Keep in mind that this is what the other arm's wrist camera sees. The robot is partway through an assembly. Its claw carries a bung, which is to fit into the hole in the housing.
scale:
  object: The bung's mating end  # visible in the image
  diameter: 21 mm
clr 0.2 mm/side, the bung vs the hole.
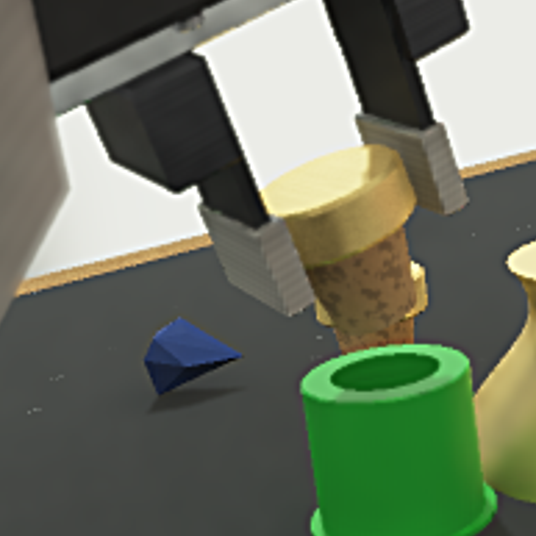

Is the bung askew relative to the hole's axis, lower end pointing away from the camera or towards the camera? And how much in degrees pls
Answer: Away, 10 deg
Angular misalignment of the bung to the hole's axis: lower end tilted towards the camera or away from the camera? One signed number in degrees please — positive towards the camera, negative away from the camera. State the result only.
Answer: -10
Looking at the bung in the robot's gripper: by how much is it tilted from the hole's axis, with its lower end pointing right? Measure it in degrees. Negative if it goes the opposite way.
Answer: 14
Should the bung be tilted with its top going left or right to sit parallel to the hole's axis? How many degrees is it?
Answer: Right, 14 deg
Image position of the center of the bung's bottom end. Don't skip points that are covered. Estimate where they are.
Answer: x=377, y=312
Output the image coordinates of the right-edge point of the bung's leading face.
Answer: x=416, y=297
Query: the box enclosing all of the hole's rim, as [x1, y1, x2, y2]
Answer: [330, 352, 440, 391]
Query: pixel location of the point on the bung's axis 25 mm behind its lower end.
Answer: x=329, y=196
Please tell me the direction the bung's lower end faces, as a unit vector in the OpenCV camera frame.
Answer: [0.32, 0.87, 0.37]
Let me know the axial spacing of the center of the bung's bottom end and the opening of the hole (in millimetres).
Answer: 11.8 mm
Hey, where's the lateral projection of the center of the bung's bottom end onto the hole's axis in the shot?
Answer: x=377, y=312
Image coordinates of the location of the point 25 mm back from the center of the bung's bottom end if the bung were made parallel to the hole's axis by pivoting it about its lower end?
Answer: x=360, y=183
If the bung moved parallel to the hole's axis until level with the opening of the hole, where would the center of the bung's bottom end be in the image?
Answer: x=385, y=371
